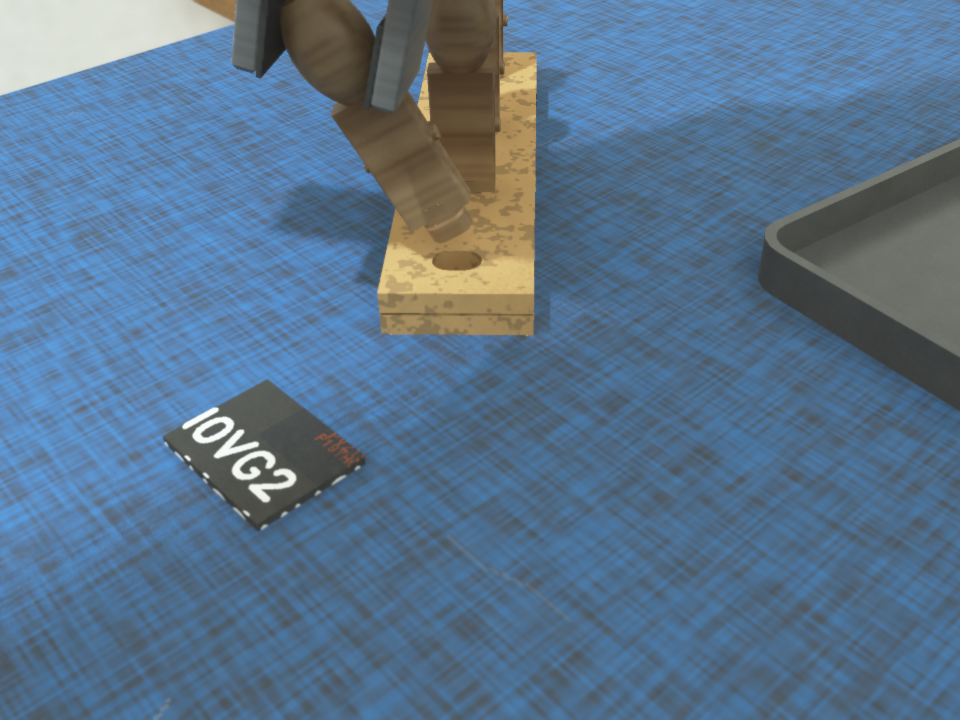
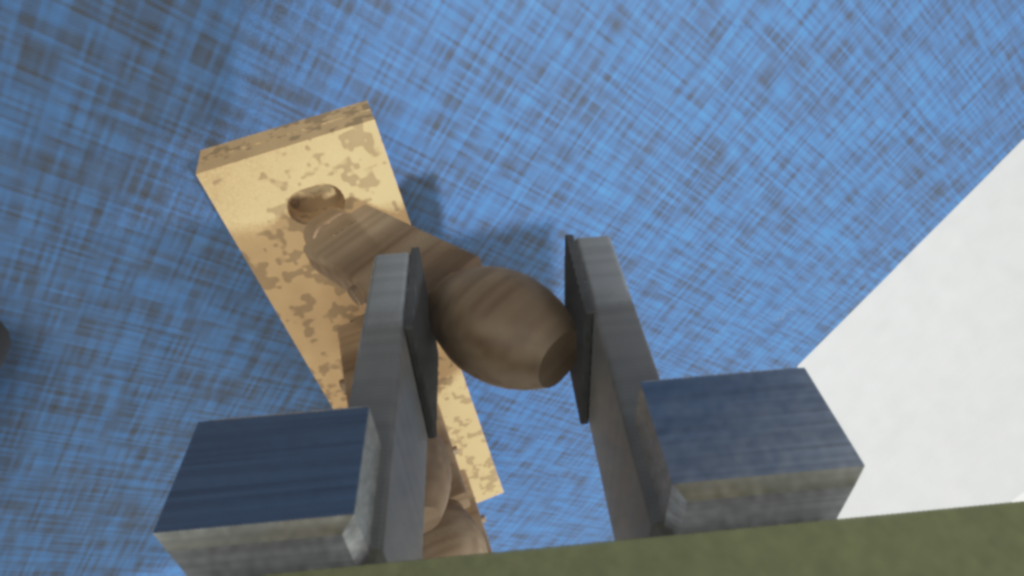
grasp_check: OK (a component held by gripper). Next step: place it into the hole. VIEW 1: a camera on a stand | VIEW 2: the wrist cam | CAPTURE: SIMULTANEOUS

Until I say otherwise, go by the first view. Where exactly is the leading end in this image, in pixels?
[454, 231]

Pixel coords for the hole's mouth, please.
[456, 260]

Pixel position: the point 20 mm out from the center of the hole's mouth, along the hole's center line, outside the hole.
[452, 178]

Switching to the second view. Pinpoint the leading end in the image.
[325, 227]

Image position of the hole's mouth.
[316, 204]

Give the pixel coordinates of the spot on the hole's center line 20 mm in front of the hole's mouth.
[324, 259]

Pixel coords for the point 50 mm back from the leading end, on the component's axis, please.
[516, 334]

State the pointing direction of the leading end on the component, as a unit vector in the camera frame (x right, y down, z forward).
[-0.72, -0.36, 0.60]

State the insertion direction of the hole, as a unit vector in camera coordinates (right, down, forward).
[-0.31, -0.57, 0.76]

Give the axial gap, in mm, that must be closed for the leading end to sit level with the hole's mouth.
6.3 mm

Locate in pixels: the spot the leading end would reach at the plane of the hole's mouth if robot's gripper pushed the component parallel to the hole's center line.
[322, 212]

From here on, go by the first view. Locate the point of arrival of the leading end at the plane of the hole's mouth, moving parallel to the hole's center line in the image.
[455, 255]

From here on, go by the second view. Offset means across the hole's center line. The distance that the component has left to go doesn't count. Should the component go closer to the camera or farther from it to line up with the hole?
Closer

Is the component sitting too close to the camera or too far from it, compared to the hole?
Too far

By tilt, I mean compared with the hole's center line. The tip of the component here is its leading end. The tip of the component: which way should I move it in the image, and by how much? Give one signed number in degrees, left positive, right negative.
-27°

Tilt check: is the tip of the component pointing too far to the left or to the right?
left

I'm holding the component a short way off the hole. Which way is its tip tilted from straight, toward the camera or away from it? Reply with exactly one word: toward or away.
away

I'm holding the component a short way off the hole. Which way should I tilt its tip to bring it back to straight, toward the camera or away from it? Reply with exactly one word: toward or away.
toward

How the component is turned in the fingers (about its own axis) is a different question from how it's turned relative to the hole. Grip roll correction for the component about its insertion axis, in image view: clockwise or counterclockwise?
clockwise

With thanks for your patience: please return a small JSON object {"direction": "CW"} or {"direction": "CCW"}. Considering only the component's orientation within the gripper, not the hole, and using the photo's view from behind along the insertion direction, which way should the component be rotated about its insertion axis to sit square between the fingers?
{"direction": "CW"}

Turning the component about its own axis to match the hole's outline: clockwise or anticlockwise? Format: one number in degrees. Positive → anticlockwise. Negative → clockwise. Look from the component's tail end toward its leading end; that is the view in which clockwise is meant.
-2

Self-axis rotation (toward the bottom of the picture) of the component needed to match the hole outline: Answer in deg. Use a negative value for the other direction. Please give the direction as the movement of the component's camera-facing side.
-2

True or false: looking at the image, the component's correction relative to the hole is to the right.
False

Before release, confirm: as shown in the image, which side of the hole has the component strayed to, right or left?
Right

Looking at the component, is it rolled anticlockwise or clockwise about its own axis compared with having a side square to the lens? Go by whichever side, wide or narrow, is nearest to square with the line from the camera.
clockwise

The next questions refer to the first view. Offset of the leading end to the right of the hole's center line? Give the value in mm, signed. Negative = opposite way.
-0.3

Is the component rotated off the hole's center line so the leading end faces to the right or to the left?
right

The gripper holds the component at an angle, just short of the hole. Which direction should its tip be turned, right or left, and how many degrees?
Left, 28 degrees

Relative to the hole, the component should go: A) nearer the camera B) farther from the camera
A
